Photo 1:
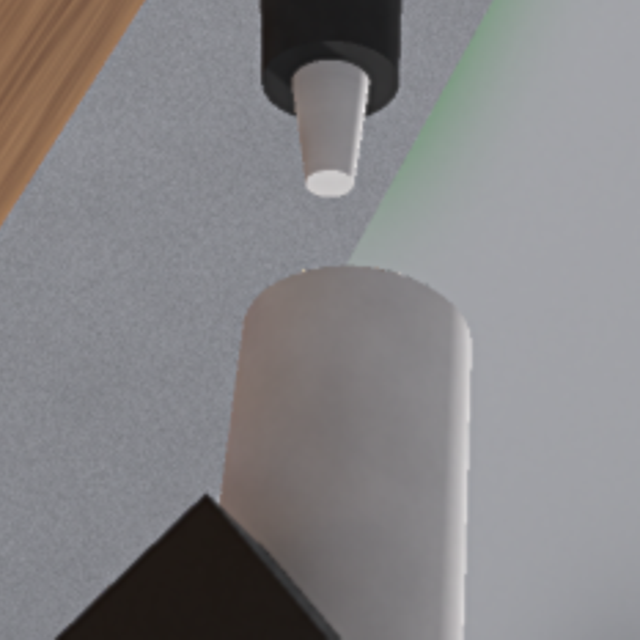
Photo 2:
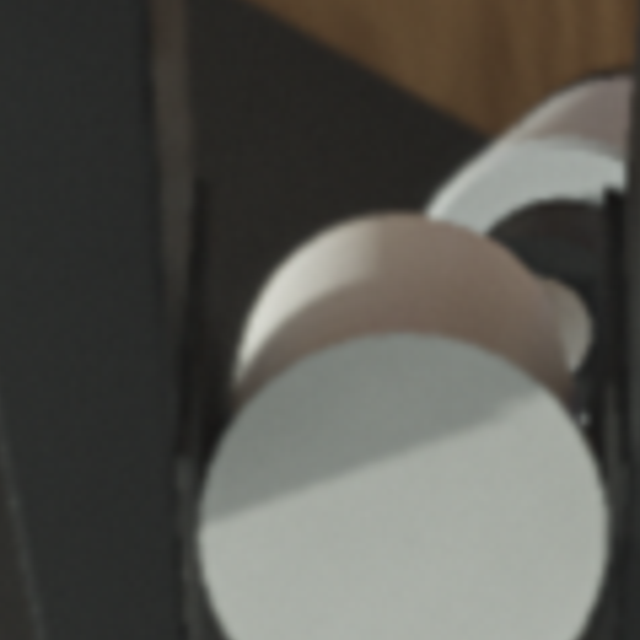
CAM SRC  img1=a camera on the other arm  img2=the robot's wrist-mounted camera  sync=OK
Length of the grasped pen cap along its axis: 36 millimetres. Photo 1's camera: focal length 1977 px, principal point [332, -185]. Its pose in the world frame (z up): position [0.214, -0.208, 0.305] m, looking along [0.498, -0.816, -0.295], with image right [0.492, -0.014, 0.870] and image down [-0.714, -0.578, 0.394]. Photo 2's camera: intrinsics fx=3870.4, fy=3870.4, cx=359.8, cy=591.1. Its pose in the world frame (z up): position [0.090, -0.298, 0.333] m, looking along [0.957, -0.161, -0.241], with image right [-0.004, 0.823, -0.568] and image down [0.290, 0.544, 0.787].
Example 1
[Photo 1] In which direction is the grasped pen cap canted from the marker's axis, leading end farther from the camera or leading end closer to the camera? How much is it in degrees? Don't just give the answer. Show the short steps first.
Leading end at [356, 334]
10 mm back along its center line: [345, 474]
If it were straight, that would be at [357, 484]
The difference has a component of 9.0 px closer to the camera
At about 7.43 px/mm, that's 9.0 / 7.43 = 1.2 mm
Its tail end leans asin(1.2 / 10) = 7° that way, so its leading end points farther from the camera
Final answer: 7 degrees farther
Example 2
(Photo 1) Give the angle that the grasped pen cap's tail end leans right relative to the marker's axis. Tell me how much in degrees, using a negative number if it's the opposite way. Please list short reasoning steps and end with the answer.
Leading end at [356, 334]
10 mm back along its center line: [345, 474]
If it were straight, that would be at [357, 484]
The difference has a component of 11.9 px left
At about 16.66 px/mm, that's 11.9 / 16.66 = 0.7 mm
Its tail end leans asin(0.7 / 10) = 4° that way, so its leading end points right
Final answer: -4
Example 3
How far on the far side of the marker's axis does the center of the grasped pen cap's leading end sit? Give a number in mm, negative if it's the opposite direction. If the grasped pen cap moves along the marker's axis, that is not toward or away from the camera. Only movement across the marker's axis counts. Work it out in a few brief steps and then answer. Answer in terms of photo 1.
Leading end at [356, 334], marker at [329, 183]
Gap along the axis ≈ 8.9 mm
Pushed straight on, it lands at [356, 214]
Its miss has a component of 30.5 px farther from the camera
Scale that way ≈ 8.29 px/mm
Offset = 30.5 / 8.29 = 3.7 mm
Final answer: 3.7
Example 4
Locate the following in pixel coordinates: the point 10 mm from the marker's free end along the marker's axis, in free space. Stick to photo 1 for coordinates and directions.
[328, 321]
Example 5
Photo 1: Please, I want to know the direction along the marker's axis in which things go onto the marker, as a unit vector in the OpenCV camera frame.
[0.00, -0.72, 0.69]
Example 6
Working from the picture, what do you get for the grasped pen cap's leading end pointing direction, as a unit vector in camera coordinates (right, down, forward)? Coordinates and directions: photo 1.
[0.08, -0.63, 0.77]
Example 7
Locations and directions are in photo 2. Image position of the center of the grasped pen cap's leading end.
[405, 374]
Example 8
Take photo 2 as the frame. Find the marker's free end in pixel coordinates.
[517, 355]
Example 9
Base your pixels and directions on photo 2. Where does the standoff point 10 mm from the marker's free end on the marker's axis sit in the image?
[491, 389]
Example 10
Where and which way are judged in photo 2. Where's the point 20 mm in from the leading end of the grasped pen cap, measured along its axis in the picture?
[404, 453]
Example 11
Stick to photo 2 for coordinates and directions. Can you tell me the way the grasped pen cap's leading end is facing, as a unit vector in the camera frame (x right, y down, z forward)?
[0.01, -0.21, 0.98]
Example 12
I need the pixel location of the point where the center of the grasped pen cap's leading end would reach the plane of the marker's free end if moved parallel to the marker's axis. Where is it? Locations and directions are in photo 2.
[431, 345]
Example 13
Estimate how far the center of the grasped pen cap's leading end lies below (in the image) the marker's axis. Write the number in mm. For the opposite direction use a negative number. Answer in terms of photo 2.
-0.4
